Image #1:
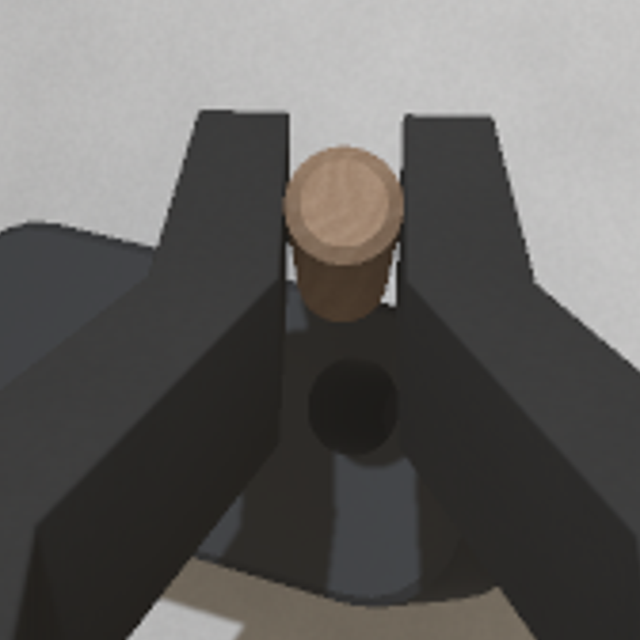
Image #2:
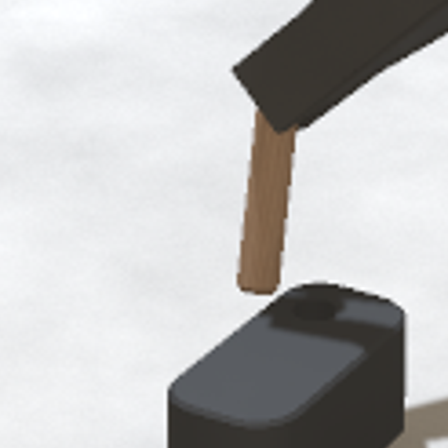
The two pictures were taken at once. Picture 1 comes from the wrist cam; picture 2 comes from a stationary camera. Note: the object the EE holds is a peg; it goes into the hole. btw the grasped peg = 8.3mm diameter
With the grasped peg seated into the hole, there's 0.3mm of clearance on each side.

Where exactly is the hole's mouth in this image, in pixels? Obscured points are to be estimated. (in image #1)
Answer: (353, 406)
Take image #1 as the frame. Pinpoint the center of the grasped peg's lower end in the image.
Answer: (342, 277)
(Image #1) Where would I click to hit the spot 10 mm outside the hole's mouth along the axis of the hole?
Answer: (311, 400)
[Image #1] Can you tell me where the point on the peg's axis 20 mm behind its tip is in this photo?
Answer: (343, 252)
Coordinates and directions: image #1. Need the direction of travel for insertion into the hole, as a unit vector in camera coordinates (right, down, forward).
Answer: [0.34, 0.21, 0.92]
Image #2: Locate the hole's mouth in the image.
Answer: (314, 310)
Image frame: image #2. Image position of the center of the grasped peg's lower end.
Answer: (257, 292)
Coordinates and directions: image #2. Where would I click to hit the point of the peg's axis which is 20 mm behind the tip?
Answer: (268, 190)
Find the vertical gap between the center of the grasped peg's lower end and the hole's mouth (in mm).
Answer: 2.3
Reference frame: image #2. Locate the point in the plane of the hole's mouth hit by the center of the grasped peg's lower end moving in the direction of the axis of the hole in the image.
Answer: (257, 303)
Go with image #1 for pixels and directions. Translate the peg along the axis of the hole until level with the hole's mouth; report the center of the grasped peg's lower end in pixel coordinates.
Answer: (351, 280)
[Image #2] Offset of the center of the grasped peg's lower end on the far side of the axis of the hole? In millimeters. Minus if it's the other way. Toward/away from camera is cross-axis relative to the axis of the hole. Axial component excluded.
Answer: 2.9
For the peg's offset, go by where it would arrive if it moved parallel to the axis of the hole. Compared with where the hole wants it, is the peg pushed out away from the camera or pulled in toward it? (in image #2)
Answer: Pushed out
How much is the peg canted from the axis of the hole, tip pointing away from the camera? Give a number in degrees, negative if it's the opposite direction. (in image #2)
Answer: -21
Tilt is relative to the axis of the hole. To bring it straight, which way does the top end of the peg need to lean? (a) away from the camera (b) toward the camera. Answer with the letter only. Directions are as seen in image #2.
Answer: b
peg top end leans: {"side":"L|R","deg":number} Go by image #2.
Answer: {"side":"R","deg":6}
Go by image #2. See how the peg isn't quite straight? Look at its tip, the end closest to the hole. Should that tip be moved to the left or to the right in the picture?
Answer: Right
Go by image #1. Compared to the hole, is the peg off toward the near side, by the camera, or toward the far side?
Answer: Toward the far side, 2.8 mm.
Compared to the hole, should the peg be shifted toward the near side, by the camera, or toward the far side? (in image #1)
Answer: Toward the near side, 2.8 mm.
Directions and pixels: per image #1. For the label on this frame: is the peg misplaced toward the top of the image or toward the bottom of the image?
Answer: Top
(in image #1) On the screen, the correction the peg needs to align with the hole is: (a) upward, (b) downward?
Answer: (b) downward
